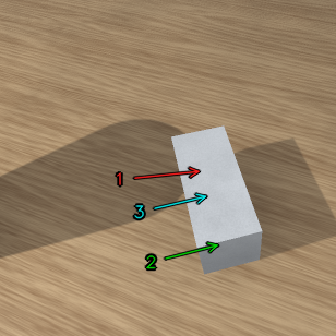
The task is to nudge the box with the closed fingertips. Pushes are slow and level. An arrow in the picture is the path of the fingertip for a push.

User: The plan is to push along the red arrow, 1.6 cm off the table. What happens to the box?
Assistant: It slides, and turns clockwise by about 20° (seen from above).
